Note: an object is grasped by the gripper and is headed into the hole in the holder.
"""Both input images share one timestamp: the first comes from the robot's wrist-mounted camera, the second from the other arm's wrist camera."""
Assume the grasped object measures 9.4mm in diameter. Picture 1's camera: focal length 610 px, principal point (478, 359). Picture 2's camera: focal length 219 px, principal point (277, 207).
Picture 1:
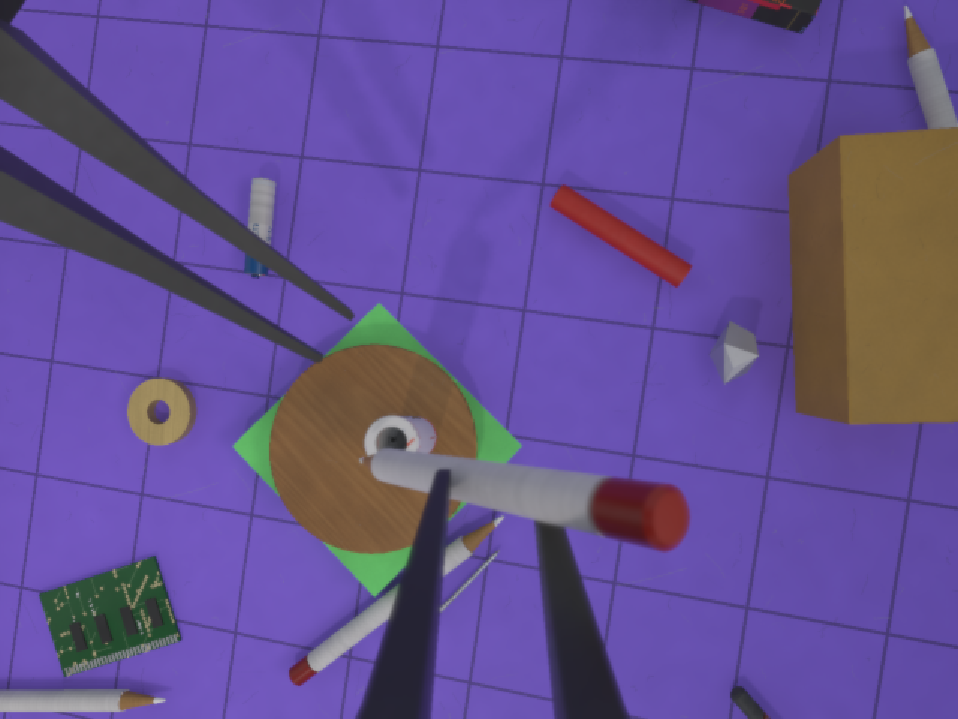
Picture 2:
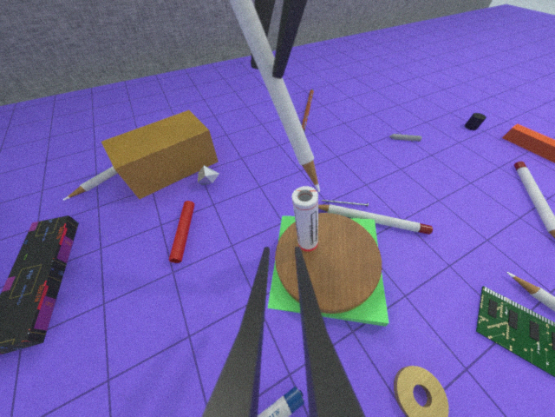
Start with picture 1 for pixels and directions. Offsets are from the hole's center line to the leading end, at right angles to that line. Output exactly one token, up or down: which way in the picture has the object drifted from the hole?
down
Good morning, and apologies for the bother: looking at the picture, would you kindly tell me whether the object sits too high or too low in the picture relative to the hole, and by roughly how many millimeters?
Too low, by 5.1 mm
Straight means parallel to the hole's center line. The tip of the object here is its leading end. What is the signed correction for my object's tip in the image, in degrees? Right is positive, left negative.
32°
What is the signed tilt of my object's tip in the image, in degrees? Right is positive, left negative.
-32°
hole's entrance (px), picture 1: (391, 443)
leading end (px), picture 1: (360, 460)
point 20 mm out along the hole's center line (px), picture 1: (380, 445)
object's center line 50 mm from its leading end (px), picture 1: (432, 473)
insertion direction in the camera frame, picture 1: [0.02, 0.10, 0.99]
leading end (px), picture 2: (319, 191)
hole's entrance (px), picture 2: (304, 195)
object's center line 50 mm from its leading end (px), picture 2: (287, 113)
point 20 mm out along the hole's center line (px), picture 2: (303, 174)
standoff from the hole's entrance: 7.3 mm
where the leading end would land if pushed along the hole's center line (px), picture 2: (319, 198)
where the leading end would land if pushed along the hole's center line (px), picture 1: (365, 458)
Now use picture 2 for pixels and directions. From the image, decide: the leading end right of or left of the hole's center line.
right
